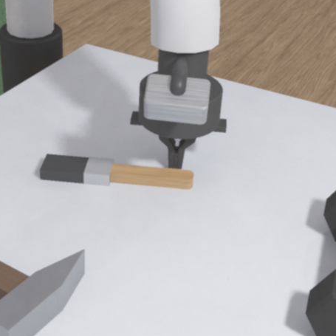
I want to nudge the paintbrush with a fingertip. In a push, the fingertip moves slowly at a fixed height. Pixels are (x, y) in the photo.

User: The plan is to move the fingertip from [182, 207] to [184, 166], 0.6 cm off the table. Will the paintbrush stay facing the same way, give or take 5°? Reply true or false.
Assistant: false
